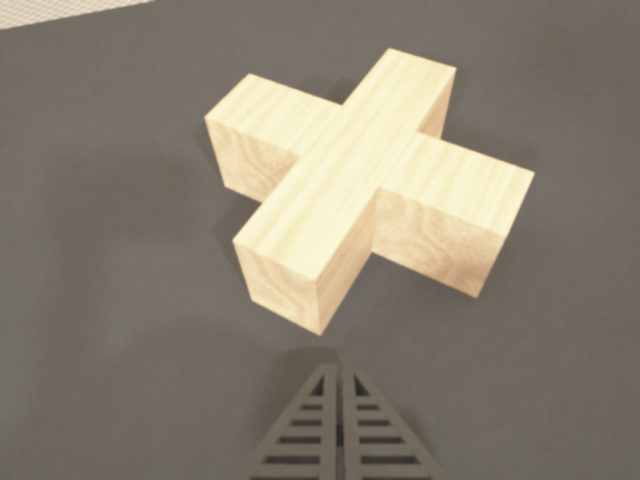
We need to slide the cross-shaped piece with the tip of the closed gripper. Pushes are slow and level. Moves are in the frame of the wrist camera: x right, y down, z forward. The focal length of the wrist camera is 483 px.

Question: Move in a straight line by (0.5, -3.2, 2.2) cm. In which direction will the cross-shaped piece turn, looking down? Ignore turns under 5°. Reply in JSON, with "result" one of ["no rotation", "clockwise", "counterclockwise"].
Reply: {"result": "clockwise"}
